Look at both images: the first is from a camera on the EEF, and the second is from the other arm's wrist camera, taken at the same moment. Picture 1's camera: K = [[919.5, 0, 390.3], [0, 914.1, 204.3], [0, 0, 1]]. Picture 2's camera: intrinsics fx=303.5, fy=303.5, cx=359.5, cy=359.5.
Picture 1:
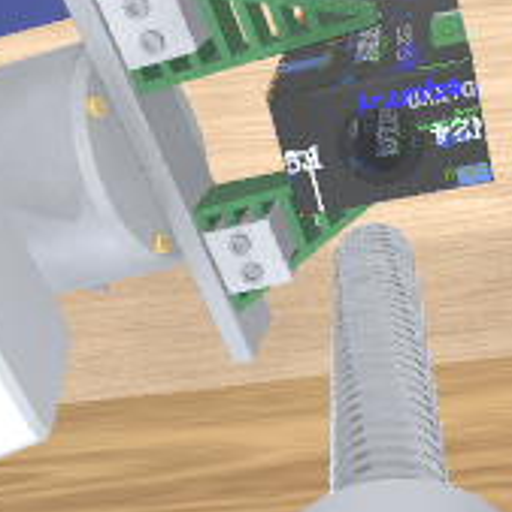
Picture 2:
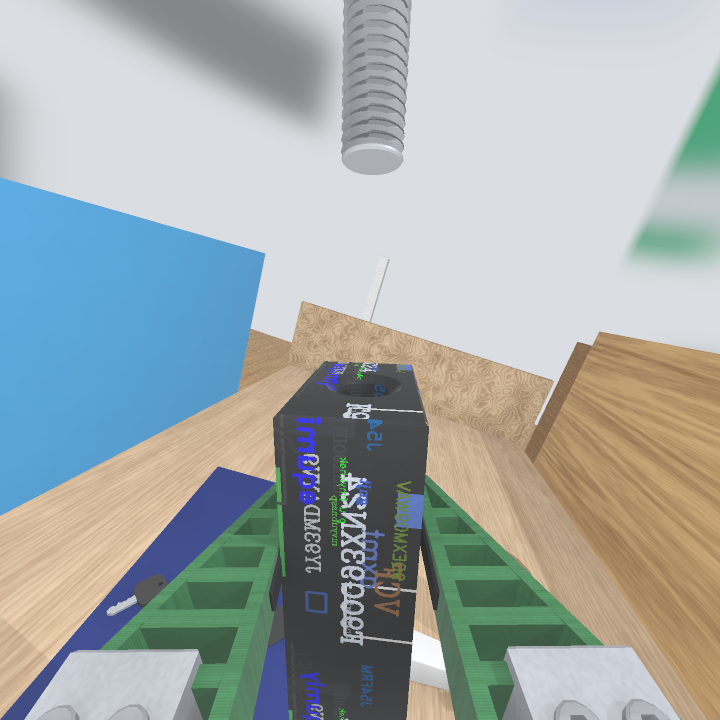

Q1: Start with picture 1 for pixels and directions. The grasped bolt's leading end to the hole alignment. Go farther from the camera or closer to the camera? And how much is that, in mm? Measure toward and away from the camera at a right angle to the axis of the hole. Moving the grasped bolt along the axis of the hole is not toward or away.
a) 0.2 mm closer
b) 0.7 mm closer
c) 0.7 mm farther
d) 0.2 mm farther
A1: b
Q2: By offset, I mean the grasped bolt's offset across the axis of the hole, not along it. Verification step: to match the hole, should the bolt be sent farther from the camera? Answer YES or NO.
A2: NO
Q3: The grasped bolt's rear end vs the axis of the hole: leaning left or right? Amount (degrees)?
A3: 3 deg right
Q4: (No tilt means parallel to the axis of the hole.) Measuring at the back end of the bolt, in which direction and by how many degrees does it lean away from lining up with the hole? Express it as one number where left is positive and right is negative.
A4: -3°
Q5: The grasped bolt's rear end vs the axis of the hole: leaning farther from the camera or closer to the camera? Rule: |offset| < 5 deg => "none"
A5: none
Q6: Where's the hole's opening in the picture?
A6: (380, 144)
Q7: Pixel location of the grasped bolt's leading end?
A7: (374, 256)
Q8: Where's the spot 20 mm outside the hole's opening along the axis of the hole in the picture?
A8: (378, 186)
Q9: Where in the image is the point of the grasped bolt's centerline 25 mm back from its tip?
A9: (380, 352)
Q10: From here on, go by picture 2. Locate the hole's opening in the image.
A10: (364, 383)
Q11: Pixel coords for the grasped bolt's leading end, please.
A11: (372, 163)
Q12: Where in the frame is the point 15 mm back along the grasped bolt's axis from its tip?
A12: (375, 71)
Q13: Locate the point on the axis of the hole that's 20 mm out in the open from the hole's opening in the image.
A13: (366, 292)
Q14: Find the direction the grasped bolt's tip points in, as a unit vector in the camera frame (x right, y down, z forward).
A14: [-0.03, 0.98, 0.18]
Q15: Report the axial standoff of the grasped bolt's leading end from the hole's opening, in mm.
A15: 44.0
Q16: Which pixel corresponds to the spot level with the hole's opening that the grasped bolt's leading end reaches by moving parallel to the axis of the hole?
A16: (366, 384)
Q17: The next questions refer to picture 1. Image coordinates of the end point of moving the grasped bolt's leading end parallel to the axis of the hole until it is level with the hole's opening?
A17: (379, 147)
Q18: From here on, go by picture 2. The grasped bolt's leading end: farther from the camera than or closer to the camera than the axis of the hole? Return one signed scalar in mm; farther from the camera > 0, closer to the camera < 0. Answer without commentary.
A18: -0.4
